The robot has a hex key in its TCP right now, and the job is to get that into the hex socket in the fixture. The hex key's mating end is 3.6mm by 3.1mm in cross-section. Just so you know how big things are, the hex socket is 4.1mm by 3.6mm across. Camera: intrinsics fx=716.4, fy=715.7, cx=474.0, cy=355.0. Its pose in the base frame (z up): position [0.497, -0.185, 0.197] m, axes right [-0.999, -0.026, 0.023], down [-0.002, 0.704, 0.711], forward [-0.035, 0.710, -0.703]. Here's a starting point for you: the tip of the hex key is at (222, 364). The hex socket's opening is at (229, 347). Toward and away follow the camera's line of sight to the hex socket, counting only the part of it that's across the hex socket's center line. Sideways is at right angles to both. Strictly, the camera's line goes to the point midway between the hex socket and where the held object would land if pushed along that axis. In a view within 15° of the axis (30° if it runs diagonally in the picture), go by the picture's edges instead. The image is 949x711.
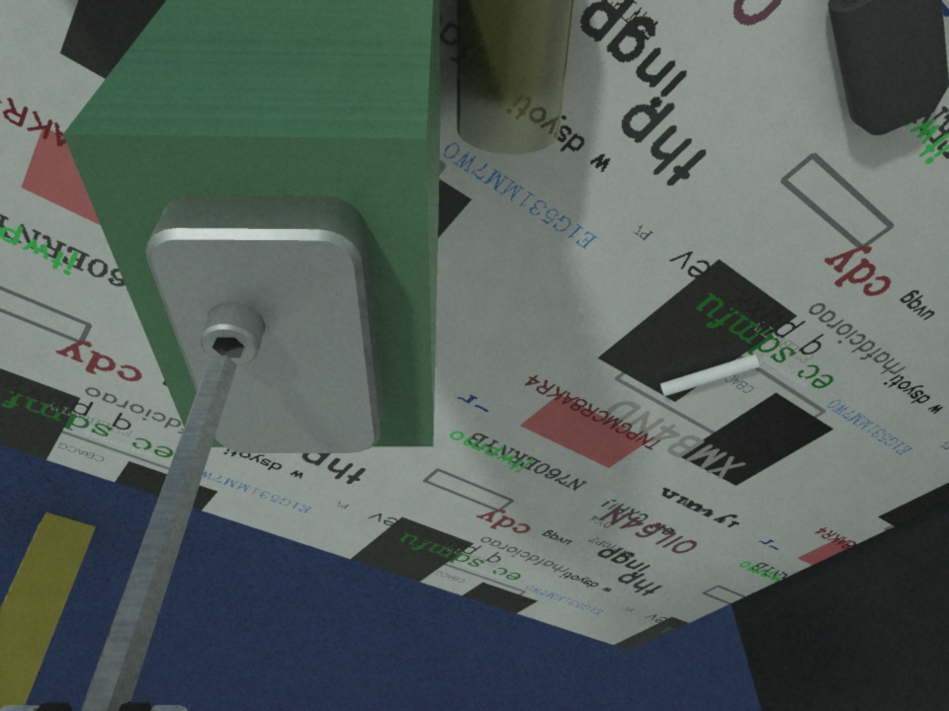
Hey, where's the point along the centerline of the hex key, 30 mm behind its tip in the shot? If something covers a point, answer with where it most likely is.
(147, 584)

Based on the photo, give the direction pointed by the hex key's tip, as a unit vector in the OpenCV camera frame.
[-0.05, -0.64, 0.77]

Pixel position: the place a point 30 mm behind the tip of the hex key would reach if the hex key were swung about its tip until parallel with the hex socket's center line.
(148, 600)

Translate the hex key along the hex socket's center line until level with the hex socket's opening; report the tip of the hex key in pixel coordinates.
(226, 351)

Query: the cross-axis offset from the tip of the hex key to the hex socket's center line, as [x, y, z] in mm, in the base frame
[-0.5, -0.7, 0.0]

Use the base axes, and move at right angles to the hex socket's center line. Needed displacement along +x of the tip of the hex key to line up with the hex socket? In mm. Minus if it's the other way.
-0.5

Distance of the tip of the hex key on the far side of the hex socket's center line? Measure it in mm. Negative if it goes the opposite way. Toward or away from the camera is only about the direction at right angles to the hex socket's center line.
+0.8

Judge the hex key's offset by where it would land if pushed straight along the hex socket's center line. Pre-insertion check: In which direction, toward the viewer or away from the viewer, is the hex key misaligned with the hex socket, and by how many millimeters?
Away from the viewer, 0.8 mm

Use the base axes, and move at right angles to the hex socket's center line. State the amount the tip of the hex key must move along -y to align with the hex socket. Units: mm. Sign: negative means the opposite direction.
+0.7

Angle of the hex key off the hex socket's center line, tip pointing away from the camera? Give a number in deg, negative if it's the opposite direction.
+5

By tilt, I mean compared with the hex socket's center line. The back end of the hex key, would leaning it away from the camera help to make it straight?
Yes

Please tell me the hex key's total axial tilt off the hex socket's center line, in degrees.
5°
